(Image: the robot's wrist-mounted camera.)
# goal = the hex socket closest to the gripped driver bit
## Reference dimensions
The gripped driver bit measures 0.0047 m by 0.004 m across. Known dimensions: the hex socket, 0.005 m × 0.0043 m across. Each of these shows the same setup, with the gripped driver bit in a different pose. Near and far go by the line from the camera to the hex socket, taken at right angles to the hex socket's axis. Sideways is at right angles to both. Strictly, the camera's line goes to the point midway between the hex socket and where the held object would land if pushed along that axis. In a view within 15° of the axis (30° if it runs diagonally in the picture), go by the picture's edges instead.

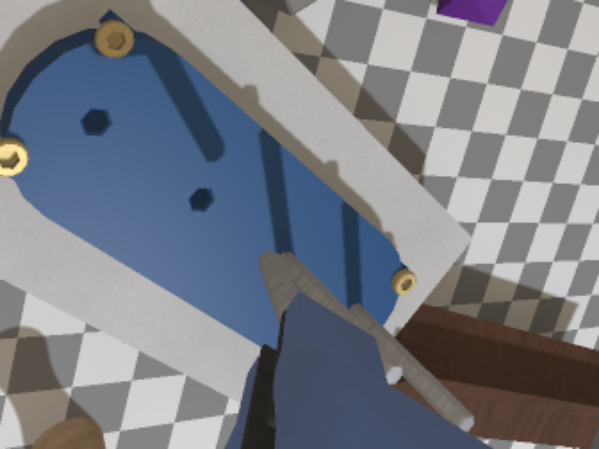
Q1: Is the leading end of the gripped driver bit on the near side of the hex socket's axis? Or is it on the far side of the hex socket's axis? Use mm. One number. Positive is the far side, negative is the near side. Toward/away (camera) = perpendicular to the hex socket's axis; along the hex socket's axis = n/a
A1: +7.6
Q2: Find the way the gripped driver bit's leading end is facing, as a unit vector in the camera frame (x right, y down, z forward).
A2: [-0.22, -0.20, 0.96]

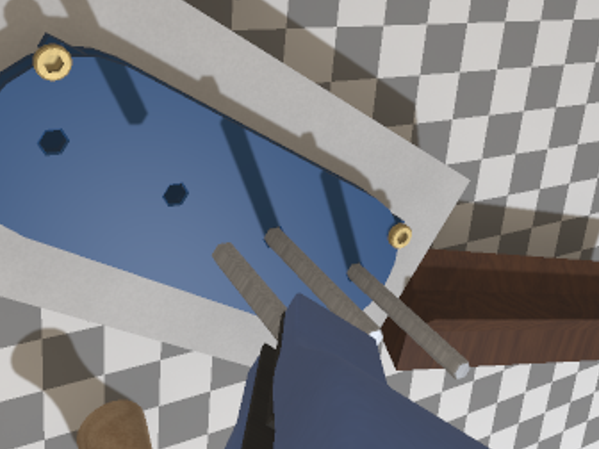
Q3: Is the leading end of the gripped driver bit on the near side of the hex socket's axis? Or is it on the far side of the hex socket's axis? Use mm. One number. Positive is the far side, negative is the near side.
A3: 0.0
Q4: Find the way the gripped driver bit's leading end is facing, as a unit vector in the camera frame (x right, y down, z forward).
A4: [-0.49, -0.30, 0.82]

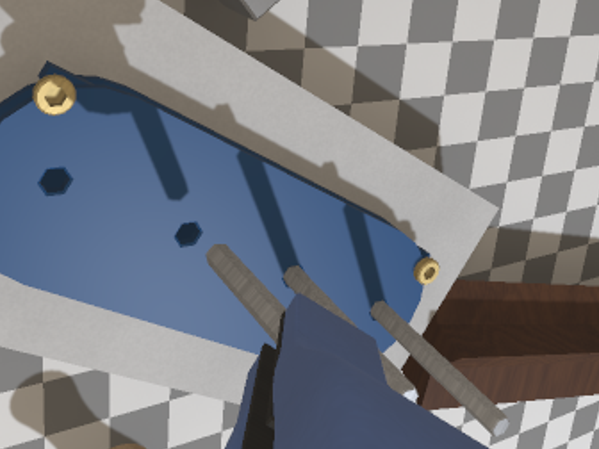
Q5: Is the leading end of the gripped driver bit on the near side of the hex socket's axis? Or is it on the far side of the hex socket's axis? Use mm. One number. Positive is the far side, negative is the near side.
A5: -0.7
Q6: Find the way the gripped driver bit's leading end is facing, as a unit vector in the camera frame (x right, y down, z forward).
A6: [-0.53, -0.30, 0.79]

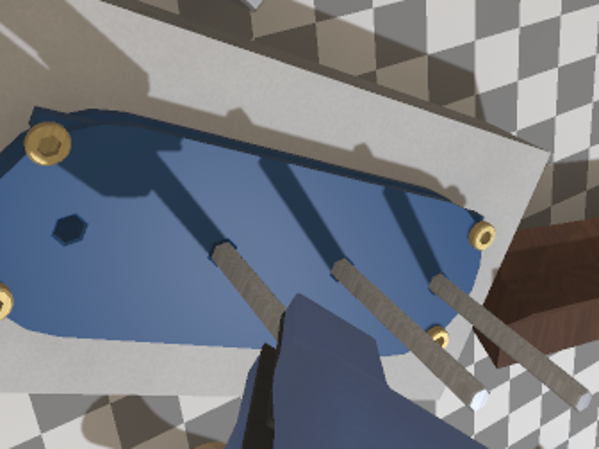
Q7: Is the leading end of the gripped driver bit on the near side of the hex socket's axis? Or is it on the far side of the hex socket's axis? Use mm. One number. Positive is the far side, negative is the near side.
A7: 0.0
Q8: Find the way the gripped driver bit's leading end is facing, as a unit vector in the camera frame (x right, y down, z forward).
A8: [-0.49, -0.30, 0.82]
